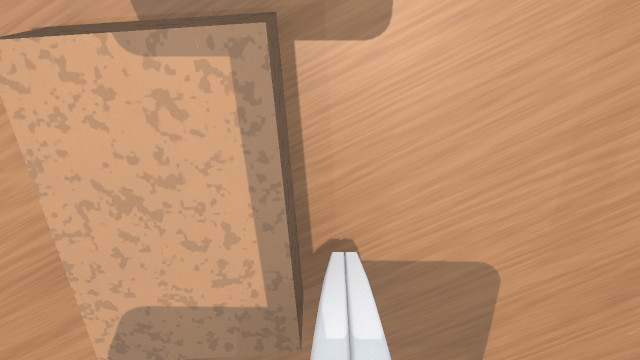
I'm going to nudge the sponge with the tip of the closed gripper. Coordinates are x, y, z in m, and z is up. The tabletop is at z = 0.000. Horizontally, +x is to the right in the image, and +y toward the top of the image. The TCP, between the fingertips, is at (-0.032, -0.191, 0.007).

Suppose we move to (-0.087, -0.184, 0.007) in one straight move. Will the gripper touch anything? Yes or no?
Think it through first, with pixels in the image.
Path of the gripper's tip: (343, 260) to (180, 243)
Height above the table: 0.007 m to 0.007 m
After 0.007 m, a finger hits the sponge at (296, 324).
Answer: Yes

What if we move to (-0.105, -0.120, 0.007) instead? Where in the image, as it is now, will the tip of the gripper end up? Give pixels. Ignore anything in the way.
(86, 45)

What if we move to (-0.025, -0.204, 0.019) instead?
(365, 314)
